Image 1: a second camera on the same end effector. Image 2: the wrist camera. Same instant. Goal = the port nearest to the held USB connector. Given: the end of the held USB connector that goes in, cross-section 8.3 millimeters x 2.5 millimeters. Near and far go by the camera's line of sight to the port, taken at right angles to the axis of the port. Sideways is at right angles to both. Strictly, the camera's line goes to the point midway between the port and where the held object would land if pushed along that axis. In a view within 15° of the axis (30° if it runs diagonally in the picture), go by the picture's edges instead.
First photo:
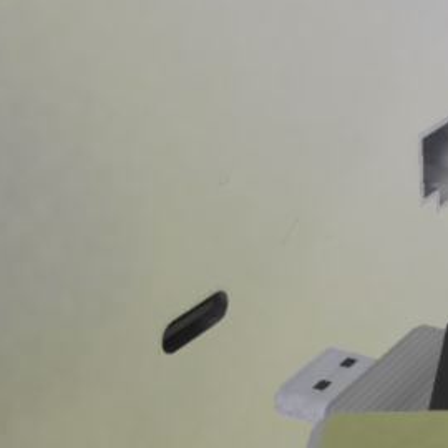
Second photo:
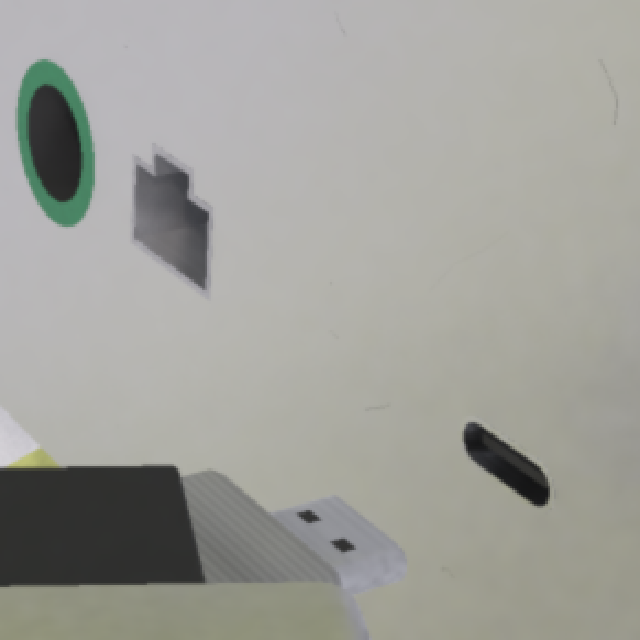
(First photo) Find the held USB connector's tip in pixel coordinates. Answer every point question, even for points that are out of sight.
[302, 378]

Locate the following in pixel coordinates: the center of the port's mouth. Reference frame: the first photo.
[195, 321]

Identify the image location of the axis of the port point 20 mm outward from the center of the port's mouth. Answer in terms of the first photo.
[388, 370]

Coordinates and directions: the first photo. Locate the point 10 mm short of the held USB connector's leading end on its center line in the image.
[406, 405]

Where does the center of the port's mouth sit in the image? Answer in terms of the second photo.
[505, 463]

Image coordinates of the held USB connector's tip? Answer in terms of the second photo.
[368, 535]

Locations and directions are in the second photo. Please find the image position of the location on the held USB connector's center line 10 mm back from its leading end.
[233, 575]

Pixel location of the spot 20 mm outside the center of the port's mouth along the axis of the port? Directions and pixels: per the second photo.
[256, 535]

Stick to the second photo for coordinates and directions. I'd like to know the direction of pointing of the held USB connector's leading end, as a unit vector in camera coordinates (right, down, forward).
[0.90, -0.12, 0.43]

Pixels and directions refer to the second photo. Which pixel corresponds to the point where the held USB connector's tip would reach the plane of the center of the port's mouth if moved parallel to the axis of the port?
[541, 484]

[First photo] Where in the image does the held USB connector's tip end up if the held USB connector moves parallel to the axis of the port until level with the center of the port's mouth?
[168, 343]

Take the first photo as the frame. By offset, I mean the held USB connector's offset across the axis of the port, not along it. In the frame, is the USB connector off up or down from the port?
down

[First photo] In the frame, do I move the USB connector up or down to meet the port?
up

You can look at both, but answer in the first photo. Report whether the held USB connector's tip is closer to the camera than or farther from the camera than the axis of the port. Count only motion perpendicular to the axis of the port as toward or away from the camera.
Closer

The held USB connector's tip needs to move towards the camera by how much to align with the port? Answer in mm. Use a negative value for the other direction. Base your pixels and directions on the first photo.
-3

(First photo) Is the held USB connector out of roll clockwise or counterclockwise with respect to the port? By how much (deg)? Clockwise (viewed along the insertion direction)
Counterclockwise, 1°

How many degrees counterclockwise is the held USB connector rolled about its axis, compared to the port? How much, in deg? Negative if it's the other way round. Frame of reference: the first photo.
1
